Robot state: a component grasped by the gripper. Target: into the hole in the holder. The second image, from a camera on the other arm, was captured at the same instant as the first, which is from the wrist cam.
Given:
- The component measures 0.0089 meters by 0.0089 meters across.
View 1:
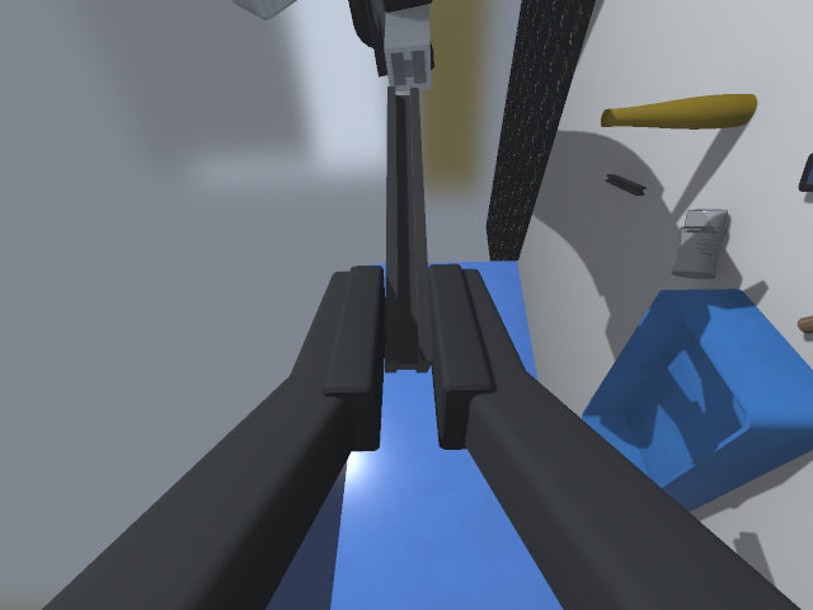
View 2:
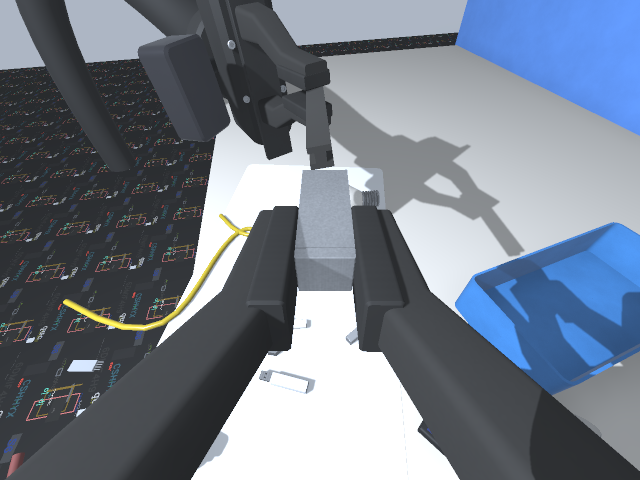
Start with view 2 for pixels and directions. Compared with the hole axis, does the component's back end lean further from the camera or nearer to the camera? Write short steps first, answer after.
Tip at (320, 157)
50 mm back along its center line: (316, 107)
If it were straight, that would be at (321, 103)
The difference has a component of 3.3 px further from the camera
At about 2.15 px/mm, that's 3.3 / 2.15 = 1.5 mm
Its back end leans asin(1.5 / 50) = 2° that way, so its tip points nearer to the camera
Answer: Further
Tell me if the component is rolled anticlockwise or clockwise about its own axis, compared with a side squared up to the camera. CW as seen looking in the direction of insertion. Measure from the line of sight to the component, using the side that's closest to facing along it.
Clockwise
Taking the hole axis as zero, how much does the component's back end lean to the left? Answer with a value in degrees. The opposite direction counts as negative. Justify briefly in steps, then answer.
Tip at (320, 157)
50 mm back along its center line: (316, 107)
If it were straight, that would be at (321, 103)
The difference has a component of 4.9 px to the left
At about 2.05 px/mm, that's 4.9 / 2.05 = 2.4 mm
Its back end leans asin(2.4 / 50) = 3° that way, so its tip points to the right
Answer: 3
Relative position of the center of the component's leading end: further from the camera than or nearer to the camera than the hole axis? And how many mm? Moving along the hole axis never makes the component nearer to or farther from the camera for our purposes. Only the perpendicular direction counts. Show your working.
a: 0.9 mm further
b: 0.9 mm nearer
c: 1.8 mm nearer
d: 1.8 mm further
View 2: tip at (320, 157), hole at (324, 188)
View 1: tip at (402, 102), hole at (408, 69)
Let g be the gap along the axis, d the offset away from view 2's camera, and s the offset to the right in view 2
s ≈ -1.5 mm
In view 2 it looks 10.9 mm out along the axis: 0.59 g - 0.81 d - 0.01 s = 10.9
In view 1 it looks -1.9 mm across the axis (right is positive): 0.99 d + 0.11 s = -1.9
Solving: g = 16.0 mm, d = -1.8 mm
Answer: c
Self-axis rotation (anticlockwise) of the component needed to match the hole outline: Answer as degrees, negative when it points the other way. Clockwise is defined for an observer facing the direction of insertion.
9
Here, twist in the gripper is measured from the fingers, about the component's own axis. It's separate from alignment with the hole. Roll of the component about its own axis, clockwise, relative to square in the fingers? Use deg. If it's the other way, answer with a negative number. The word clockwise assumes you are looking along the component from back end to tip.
4
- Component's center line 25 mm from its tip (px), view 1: (403, 164)
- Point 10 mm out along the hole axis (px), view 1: (408, 91)
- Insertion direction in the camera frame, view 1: [0.01, -0.93, 0.37]
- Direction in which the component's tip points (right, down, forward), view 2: [0.03, 0.71, -0.70]
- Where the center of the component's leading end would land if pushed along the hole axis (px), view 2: (320, 183)
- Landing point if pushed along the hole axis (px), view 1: (402, 65)
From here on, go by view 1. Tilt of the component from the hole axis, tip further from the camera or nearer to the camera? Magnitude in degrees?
Further, 3°
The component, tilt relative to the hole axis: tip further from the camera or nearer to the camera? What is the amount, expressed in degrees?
Further, 3°
